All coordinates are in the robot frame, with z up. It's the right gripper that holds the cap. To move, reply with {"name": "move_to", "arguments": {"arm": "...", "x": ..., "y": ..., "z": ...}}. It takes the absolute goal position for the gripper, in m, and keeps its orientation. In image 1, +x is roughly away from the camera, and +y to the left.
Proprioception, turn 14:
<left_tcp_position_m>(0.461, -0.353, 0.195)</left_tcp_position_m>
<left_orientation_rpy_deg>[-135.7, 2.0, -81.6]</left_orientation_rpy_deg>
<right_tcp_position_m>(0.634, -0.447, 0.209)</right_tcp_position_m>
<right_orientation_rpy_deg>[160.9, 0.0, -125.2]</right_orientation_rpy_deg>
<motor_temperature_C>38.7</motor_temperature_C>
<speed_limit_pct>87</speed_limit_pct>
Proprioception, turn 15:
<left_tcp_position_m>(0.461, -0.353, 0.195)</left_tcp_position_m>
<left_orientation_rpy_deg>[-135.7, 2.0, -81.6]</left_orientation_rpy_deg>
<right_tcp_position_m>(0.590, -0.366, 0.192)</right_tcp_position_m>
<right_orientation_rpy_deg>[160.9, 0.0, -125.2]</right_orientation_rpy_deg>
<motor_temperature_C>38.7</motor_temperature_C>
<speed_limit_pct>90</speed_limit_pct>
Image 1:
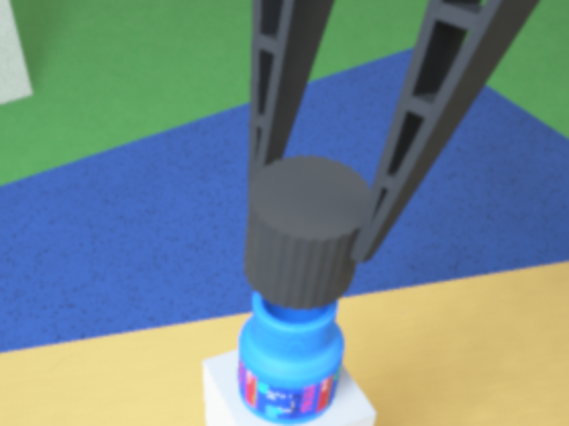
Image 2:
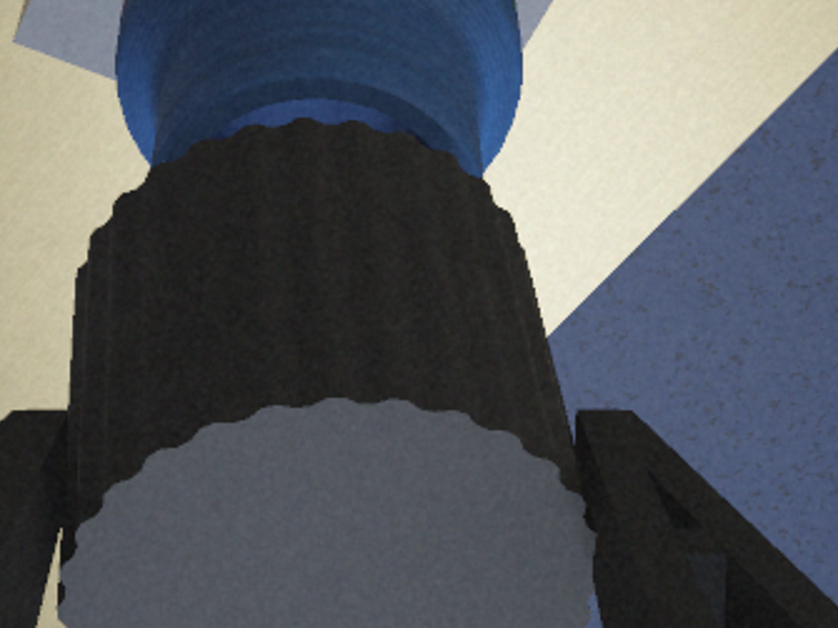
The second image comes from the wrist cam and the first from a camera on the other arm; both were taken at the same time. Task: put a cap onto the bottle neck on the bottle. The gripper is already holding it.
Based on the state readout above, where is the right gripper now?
(0.590, -0.366, 0.192)

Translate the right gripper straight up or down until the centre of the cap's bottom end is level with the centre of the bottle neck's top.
{"name": "move_to", "arguments": {"arm": "right", "x": 0.590, "y": -0.366, "z": 0.180}}

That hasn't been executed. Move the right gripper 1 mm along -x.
{"name": "move_to", "arguments": {"arm": "right", "x": 0.589, "y": -0.366, "z": 0.192}}
